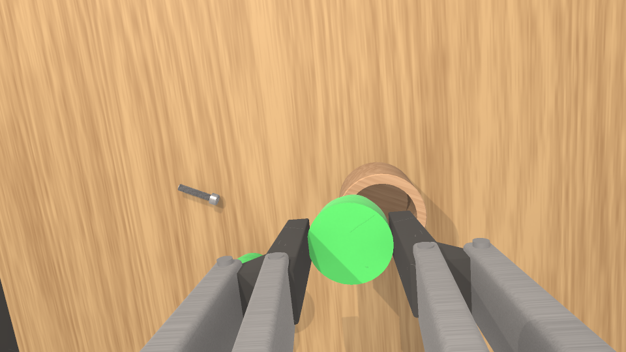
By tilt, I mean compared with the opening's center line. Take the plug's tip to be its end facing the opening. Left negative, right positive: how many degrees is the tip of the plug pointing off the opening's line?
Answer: 3.0°
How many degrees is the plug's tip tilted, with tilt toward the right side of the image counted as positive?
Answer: 3.0°
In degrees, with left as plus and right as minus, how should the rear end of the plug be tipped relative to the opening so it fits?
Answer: -3.0°
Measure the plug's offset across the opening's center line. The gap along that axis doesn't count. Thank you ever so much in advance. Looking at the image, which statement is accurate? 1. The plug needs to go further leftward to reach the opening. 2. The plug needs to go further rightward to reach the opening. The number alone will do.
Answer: 2
